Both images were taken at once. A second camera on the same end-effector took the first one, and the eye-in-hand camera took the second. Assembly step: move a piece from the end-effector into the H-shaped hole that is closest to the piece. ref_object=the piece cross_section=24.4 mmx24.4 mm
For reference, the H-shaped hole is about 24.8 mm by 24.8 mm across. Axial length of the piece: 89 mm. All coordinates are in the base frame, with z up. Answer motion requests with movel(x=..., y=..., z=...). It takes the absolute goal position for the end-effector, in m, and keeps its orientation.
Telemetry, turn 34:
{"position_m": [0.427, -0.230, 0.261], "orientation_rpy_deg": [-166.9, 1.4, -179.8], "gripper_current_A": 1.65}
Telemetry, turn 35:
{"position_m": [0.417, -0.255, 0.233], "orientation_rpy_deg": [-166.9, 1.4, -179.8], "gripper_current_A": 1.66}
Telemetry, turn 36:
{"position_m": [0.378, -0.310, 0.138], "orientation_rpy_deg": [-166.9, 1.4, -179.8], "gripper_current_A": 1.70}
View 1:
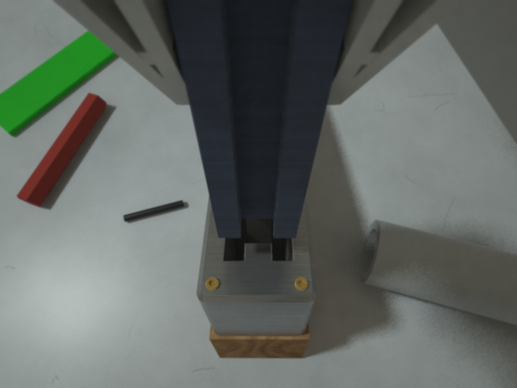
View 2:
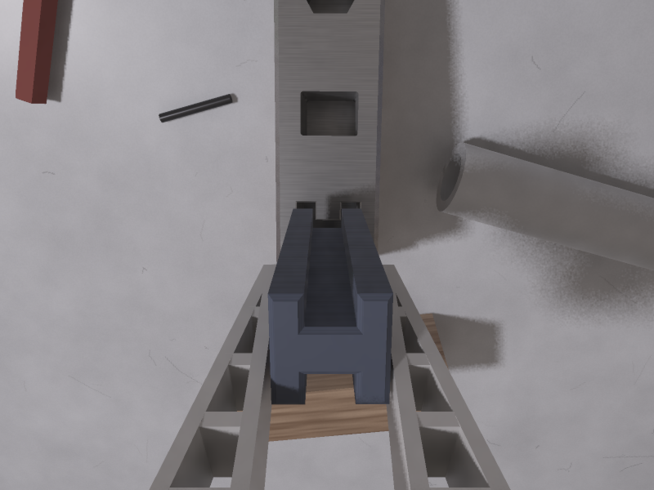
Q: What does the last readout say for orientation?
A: [-166.9, 1.4, -179.8]
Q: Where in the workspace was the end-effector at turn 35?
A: [0.417, -0.255, 0.233]
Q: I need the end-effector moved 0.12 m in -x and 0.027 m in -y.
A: movel(x=0.258, y=-0.337, z=0.138)
